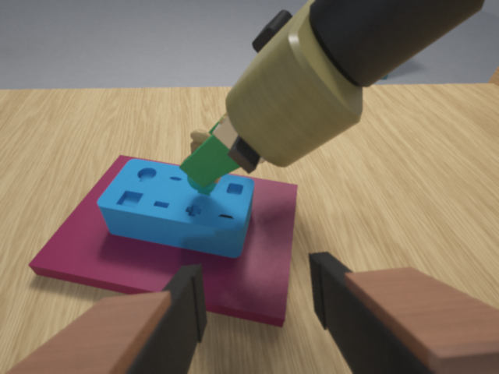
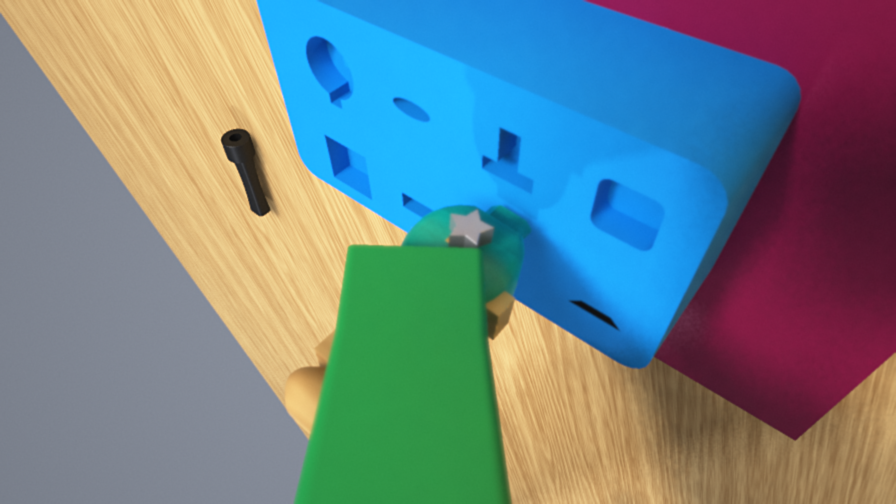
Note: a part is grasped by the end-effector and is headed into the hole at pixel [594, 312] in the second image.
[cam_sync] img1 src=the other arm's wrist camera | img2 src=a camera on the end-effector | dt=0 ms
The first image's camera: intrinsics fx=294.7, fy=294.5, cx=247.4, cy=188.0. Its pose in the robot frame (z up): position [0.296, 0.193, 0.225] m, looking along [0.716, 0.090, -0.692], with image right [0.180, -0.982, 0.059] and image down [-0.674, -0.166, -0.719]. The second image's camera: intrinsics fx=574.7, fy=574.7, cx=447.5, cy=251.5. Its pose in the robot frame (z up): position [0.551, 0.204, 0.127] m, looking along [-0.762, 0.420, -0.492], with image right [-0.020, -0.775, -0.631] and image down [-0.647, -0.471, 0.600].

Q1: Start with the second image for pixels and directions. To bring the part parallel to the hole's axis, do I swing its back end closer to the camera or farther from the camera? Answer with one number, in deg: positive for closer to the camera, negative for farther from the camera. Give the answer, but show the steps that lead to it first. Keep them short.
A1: If it were straight, the part would be seen about 53° from end-on
It's seen about 53° from end-on
Its back end leans 53 - 53 = 0°
=> 0
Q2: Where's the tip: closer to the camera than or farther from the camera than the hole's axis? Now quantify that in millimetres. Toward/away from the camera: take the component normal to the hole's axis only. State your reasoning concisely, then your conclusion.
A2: The second image: tip at (512, 215), hole at (594, 312)
The first image: tip at (204, 193), hole at (226, 216)
Let g be the gap along the axis, d the offset away from the second image's camera, and s the offset to the right in the second image
s ≈ -27.6 mm
In the second image it looks -6.3 mm out along the axis: 0.82 g + 0.56 d + 0.07 s = -6.3
In the first image it looks 18.4 mm out along the axis: 0.65 g - 0.65 d - 0.4 s = 18.4
Solving: g = 1.4 mm, d = -9.9 mm
=> Closer, 9.9 mm
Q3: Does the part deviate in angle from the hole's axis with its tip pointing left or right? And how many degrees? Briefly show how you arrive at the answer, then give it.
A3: Tip at (512, 215)
50 mm back along its center line: (349, 378)
If it were straight, that would be at (348, 377)
The difference has a component of 1.2 px right
At about 5.68 px/mm, that's 1.2 / 5.68 = 0.2 mm
Its back end leans asin(0.2 / 50) = 0° that way
=> 0 degrees
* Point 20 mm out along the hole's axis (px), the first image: (226, 198)
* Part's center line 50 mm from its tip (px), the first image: (201, 143)
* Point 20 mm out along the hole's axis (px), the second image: (546, 374)
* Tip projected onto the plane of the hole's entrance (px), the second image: (516, 211)
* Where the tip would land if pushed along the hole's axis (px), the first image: (204, 195)
